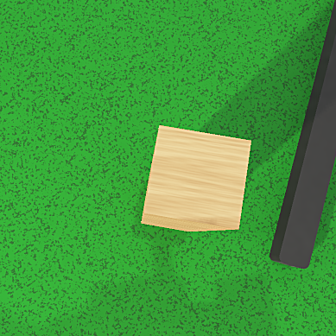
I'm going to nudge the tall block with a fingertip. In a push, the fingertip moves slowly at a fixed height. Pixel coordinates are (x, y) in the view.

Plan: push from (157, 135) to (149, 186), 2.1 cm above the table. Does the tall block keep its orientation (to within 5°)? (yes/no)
no

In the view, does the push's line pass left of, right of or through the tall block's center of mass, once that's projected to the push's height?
Left of it

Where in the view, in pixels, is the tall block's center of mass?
(178, 195)

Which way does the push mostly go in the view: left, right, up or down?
down
